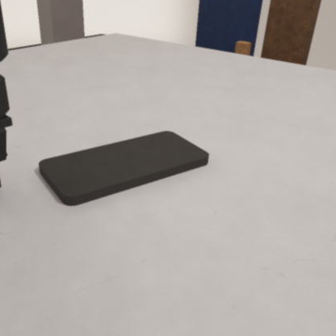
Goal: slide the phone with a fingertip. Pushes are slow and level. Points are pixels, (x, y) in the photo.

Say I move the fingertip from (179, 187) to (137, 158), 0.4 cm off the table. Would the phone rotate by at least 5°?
Yes.
